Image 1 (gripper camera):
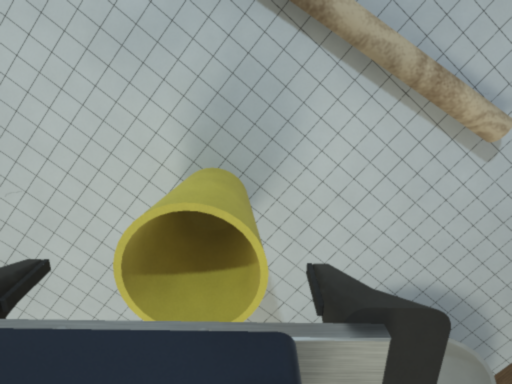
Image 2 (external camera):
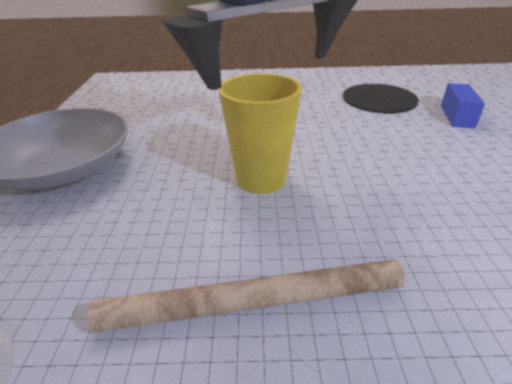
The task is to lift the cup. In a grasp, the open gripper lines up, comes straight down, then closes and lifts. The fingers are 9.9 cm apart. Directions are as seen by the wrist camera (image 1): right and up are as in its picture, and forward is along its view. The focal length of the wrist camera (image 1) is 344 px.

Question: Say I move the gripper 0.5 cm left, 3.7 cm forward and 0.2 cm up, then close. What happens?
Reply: It's held firmly, and lifts cleanly.

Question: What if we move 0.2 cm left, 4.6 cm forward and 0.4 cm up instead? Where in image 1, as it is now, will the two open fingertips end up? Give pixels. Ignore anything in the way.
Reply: (100, 238) and (290, 241)

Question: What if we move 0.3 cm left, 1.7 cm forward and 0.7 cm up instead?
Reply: (67, 239) and (294, 242)

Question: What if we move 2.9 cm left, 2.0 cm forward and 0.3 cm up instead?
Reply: (12, 247) and (235, 251)

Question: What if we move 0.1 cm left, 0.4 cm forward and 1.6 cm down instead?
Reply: (55, 302) and (303, 306)

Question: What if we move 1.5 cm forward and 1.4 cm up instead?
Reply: (72, 225) and (301, 228)

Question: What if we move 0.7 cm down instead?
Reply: (50, 280) and (306, 284)

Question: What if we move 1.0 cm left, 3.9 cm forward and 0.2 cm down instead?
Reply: (77, 251) and (275, 254)
